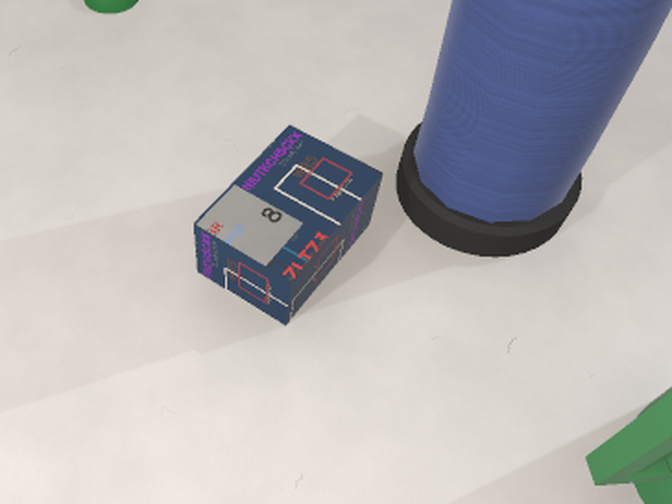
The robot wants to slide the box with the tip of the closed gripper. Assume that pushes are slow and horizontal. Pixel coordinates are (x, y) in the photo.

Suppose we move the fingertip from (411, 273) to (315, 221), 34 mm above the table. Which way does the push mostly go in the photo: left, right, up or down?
left

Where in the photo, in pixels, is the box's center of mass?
(287, 223)

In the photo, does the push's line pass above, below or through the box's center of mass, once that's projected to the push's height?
Through it

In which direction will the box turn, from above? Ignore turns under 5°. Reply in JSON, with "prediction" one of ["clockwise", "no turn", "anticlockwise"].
{"prediction": "no turn"}
